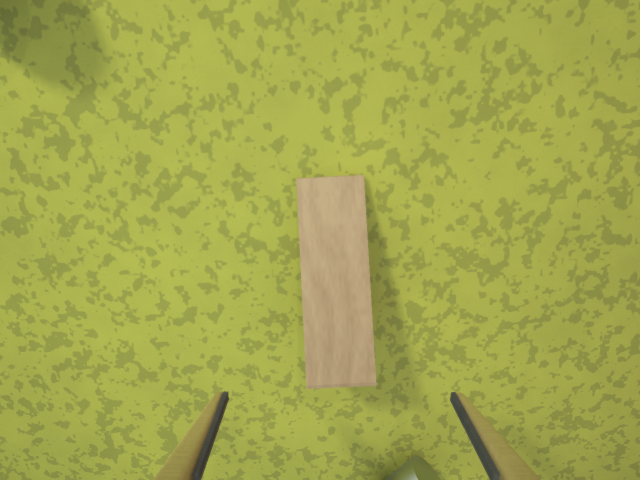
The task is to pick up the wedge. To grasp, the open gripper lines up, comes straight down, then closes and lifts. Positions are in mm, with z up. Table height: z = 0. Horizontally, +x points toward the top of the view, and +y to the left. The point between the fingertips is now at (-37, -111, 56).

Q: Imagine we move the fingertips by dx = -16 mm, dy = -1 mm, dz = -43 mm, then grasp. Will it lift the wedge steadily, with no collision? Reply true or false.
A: false

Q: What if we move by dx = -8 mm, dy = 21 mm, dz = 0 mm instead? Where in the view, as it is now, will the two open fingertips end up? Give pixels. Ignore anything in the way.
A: (182, 410) and (400, 411)

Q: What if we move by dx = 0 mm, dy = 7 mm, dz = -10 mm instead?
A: (218, 380) and (427, 380)

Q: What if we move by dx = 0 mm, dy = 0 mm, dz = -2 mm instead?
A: (229, 392) and (448, 393)
